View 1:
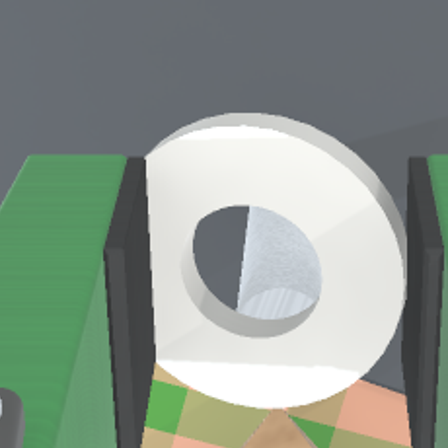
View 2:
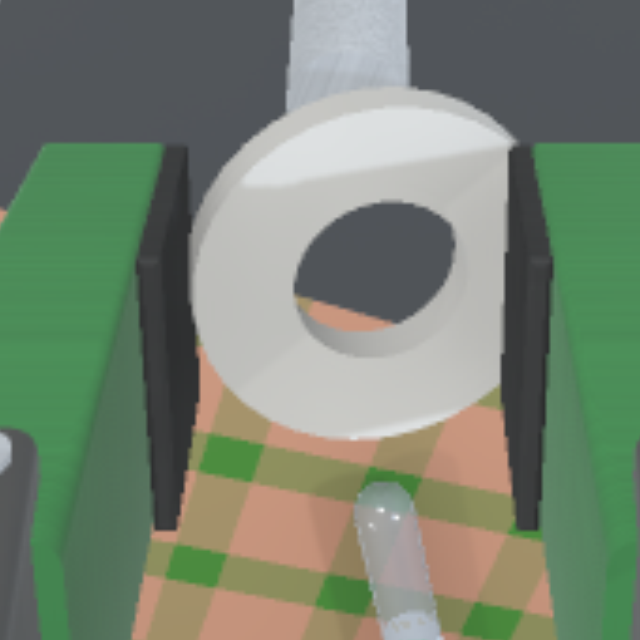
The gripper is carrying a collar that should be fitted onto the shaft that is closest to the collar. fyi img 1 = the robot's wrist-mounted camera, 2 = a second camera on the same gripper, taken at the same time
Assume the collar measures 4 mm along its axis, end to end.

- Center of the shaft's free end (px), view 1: [281, 332]

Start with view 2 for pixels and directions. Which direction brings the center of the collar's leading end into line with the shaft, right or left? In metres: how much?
Left, 0.0020 m
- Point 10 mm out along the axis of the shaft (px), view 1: [280, 366]
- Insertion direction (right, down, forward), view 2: [0.00, -0.62, 0.79]
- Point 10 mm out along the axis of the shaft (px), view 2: [345, 177]
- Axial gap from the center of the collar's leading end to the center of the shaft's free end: 0.0064 m
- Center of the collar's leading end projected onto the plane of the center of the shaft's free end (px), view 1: [262, 237]

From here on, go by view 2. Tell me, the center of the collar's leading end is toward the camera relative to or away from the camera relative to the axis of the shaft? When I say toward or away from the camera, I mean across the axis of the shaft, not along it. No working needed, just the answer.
Away

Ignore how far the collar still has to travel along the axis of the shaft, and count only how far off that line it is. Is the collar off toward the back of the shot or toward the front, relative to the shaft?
Toward the back
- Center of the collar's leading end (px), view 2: [370, 256]

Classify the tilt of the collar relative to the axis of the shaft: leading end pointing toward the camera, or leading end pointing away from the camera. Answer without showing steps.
Away
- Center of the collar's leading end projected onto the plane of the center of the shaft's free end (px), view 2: [370, 209]
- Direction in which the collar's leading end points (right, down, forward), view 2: [-0.23, -0.48, 0.85]
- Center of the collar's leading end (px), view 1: [261, 255]
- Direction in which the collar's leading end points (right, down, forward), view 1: [0.23, -0.41, 0.88]
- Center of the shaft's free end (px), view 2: [347, 104]
